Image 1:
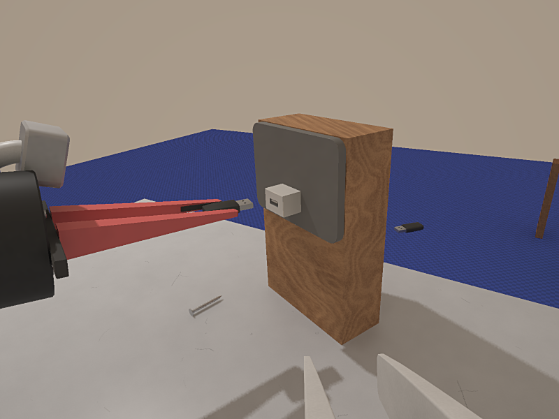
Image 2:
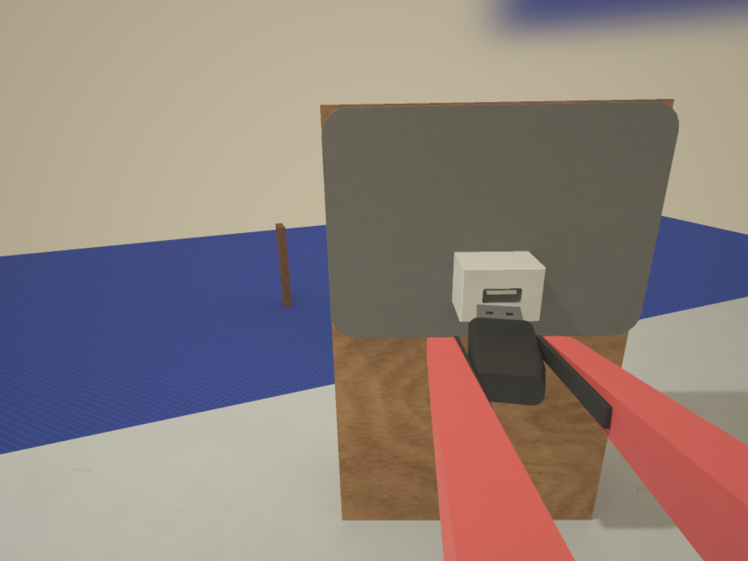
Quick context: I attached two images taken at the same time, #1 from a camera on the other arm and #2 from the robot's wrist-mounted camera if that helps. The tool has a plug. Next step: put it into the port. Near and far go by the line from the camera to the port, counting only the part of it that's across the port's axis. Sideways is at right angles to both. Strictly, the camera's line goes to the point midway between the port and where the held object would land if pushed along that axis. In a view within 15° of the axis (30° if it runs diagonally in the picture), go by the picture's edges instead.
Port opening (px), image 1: (273, 202)
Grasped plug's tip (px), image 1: (250, 203)
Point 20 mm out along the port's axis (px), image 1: (253, 208)
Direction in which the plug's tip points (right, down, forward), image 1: [0.91, -0.19, 0.37]
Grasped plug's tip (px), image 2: (497, 312)
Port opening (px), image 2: (502, 295)
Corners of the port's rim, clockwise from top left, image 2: (483, 288), (522, 288), (520, 302), (482, 303)
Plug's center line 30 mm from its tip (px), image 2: (505, 367)
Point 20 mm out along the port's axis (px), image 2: (519, 322)
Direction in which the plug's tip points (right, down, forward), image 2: [0.19, -0.34, 0.92]
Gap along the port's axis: 18.8 mm
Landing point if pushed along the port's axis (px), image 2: (483, 288)
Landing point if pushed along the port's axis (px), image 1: (269, 197)

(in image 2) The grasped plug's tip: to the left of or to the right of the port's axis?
Left

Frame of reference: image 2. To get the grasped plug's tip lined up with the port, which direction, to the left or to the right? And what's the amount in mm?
Right, 3.7 mm

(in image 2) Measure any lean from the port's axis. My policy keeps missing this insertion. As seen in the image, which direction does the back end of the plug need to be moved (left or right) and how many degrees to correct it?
Right, 9 degrees

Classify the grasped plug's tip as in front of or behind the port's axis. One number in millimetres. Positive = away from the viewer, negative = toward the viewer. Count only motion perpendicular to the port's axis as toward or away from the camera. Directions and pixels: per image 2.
-5.5

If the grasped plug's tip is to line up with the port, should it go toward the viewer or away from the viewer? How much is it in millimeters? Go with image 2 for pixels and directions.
Away, 5.5 mm

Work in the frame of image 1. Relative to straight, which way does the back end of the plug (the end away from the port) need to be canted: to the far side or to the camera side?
Camera side
